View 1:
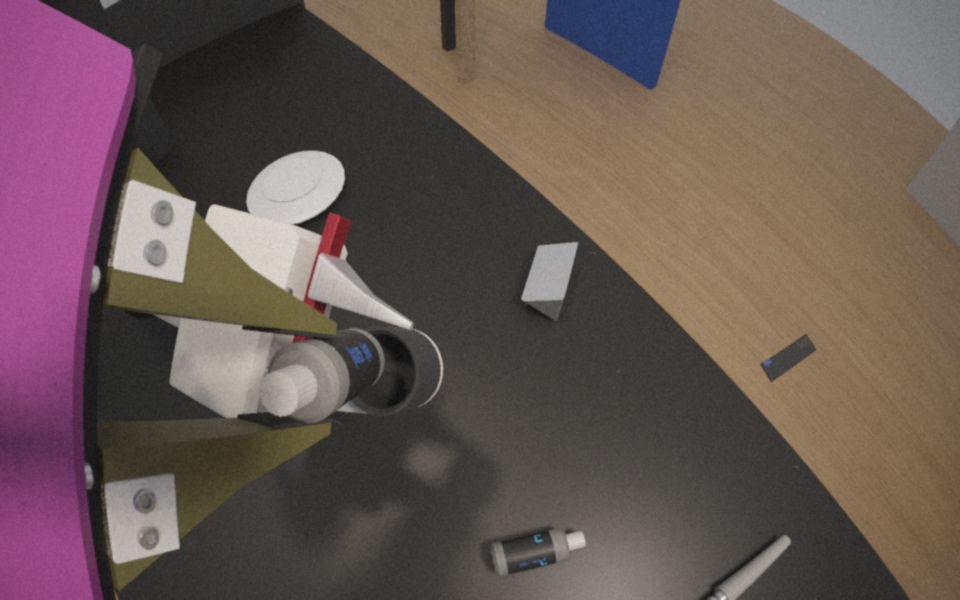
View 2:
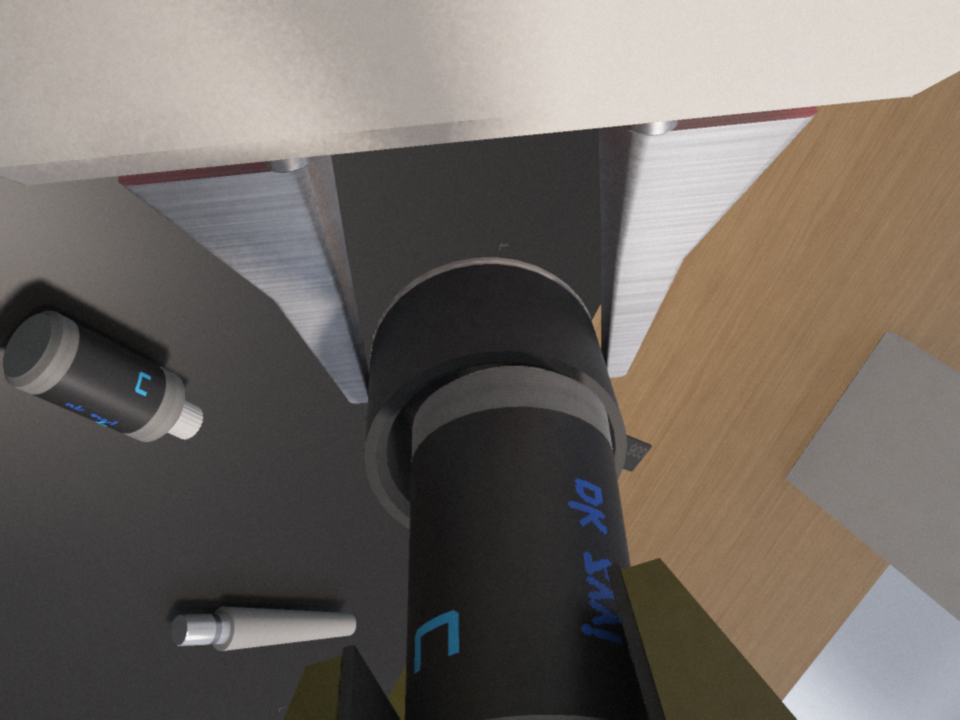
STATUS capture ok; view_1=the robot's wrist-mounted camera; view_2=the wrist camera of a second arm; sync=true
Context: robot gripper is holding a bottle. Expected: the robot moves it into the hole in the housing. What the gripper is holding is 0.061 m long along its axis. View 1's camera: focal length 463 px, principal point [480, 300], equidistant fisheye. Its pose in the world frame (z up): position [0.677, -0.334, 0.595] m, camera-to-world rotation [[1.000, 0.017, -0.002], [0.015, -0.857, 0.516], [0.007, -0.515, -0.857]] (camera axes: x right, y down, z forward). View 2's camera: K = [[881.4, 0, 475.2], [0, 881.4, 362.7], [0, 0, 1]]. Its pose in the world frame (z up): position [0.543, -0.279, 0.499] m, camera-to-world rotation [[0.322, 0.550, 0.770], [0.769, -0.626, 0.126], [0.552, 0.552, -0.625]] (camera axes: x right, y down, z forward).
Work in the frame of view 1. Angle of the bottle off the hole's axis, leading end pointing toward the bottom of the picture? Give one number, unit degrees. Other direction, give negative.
-8.1

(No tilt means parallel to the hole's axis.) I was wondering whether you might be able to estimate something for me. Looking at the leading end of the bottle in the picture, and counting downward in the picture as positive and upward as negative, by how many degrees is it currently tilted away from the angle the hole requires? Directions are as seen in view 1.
-8.1°

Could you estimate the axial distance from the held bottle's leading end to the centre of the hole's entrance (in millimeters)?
3 mm

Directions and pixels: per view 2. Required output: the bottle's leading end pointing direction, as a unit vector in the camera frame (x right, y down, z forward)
[-0.03, -0.76, 0.65]

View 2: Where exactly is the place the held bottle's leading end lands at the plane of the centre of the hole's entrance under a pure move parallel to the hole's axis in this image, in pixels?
[507, 403]

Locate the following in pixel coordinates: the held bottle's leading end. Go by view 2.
[509, 417]

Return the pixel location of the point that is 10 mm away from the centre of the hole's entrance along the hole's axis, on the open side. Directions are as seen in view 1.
[364, 372]

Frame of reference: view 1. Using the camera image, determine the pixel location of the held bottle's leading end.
[356, 358]

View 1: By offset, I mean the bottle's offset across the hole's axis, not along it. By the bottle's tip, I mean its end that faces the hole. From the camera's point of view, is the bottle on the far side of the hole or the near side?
The far side

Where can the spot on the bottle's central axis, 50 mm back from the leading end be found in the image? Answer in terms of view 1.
[297, 385]

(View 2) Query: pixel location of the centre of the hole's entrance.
[496, 458]

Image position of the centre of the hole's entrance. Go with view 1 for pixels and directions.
[378, 371]

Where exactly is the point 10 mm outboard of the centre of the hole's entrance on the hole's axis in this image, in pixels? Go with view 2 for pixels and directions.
[503, 514]

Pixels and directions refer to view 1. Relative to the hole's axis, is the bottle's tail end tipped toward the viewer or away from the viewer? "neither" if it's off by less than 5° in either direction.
toward

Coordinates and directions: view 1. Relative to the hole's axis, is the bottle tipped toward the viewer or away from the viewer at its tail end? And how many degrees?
toward, 11.8°

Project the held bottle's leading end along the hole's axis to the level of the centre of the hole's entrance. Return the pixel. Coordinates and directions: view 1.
[360, 358]

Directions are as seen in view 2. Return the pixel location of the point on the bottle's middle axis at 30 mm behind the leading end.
[524, 659]

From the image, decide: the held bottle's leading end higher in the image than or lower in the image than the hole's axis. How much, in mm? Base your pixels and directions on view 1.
higher, 5 mm

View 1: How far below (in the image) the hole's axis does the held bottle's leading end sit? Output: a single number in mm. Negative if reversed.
-5

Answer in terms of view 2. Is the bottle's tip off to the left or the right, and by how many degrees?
The right, 3.5°
